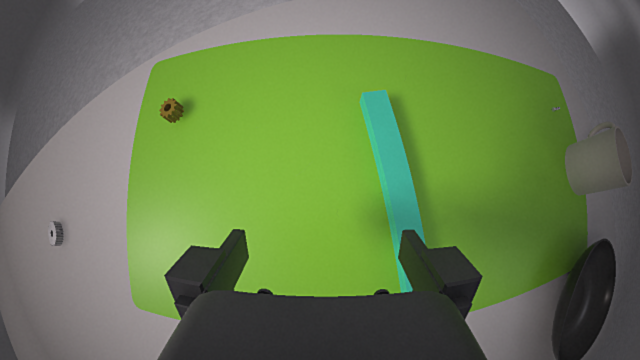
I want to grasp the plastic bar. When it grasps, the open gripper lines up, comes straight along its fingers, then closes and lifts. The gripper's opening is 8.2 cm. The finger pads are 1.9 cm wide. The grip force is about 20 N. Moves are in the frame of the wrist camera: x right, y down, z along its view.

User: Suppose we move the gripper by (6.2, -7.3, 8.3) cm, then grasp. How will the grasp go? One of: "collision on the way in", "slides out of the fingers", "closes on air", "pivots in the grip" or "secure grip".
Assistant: secure grip
